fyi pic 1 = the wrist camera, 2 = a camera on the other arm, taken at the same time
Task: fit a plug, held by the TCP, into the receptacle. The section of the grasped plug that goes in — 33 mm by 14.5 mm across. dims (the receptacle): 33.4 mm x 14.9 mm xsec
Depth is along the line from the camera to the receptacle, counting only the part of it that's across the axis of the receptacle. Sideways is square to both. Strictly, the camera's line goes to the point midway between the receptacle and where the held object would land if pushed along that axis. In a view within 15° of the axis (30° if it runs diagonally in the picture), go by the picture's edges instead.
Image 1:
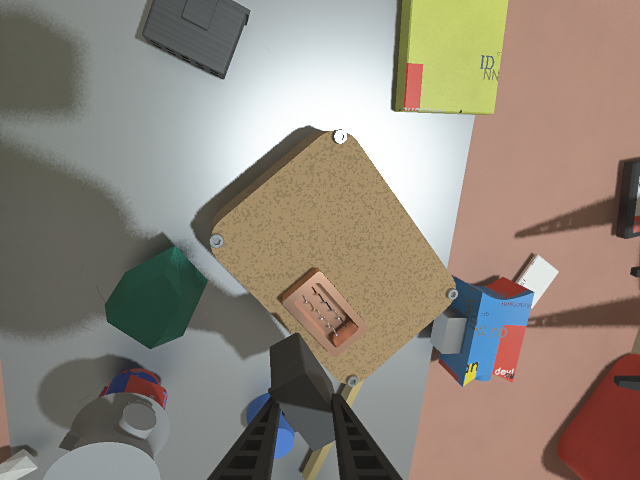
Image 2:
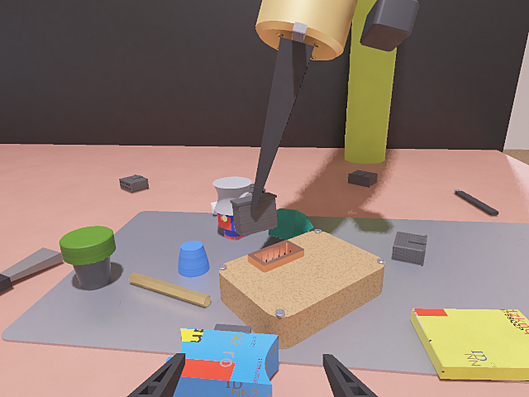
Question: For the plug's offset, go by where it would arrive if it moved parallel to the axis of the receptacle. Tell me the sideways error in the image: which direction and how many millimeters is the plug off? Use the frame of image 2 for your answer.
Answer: Left, 15.4 mm
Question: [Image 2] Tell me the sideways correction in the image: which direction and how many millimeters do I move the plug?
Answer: Right, 15.4 mm
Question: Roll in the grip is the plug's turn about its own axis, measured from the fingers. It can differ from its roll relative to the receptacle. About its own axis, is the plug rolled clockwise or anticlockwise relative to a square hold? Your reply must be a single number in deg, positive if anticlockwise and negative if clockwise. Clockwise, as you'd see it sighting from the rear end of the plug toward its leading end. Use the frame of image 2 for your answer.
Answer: 29
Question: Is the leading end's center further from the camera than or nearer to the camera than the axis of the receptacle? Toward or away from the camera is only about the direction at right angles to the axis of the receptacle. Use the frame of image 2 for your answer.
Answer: further
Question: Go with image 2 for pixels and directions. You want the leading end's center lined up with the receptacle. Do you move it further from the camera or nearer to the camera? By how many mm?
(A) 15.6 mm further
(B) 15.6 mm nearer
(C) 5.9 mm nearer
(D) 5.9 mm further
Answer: B
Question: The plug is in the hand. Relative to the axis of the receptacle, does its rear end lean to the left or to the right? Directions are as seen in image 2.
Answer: left
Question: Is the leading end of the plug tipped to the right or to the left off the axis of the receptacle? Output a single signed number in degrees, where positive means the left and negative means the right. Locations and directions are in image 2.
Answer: -5
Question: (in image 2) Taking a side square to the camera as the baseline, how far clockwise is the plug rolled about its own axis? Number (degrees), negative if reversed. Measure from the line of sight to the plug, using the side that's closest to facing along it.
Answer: -24
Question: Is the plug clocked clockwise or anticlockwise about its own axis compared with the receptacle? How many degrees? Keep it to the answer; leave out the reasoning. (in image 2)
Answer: 10° clockwise
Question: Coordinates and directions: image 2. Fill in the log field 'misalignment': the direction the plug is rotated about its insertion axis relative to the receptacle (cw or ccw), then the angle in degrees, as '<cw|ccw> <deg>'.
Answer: cw 10
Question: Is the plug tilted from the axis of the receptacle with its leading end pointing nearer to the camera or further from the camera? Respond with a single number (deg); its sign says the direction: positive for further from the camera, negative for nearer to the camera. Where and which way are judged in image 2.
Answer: -6
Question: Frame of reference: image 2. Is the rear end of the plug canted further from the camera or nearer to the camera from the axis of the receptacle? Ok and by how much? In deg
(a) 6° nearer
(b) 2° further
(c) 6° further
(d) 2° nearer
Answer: c
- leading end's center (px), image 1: [301, 366]
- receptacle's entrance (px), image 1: [327, 316]
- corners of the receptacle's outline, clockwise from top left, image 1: [293, 303], [318, 281], [359, 328], [336, 348]
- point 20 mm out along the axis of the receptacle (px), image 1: [340, 337]
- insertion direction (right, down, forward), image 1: [-0.25, -0.24, 0.94]
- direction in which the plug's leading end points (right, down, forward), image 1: [-0.15, -0.33, 0.93]
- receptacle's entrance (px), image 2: [276, 251]
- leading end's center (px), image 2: [256, 229]
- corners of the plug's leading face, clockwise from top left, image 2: [234, 231], [270, 222], [278, 227], [241, 236]
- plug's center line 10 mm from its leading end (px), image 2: [255, 217]
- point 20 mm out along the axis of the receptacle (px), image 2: [276, 228]
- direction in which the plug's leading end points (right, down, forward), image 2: [0.09, 0.96, 0.25]
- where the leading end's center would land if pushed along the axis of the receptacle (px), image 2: [257, 243]
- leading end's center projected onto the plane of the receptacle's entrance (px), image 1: [296, 350]
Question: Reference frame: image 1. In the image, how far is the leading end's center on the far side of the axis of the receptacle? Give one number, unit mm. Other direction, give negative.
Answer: 8.9
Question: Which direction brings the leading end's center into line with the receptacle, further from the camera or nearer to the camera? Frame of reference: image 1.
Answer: nearer
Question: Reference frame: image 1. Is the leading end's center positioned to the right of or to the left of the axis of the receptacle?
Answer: left
